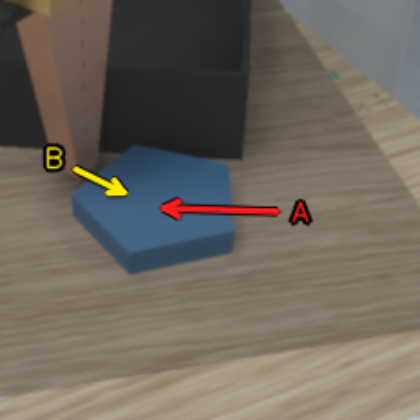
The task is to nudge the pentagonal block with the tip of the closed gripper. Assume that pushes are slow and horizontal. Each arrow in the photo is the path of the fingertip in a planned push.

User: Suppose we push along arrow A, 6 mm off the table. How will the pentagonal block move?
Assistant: It slides along with almost no turn.
